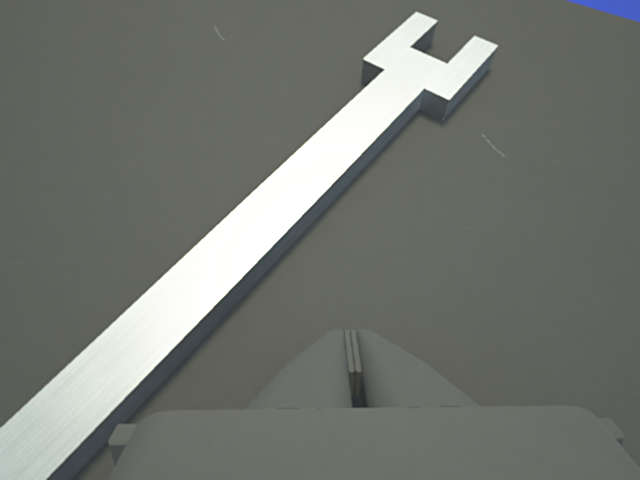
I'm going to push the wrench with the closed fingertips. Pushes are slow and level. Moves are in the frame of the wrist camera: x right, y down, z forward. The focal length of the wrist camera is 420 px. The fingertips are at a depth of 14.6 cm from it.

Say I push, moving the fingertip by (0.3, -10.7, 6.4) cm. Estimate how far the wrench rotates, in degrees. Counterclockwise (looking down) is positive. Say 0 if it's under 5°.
9

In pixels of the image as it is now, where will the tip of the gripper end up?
(347, 95)

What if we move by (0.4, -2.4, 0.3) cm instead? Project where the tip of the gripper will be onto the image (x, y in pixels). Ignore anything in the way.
(360, 271)

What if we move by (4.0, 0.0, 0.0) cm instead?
(463, 341)

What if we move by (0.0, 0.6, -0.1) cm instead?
(349, 358)

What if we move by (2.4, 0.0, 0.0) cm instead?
(417, 341)
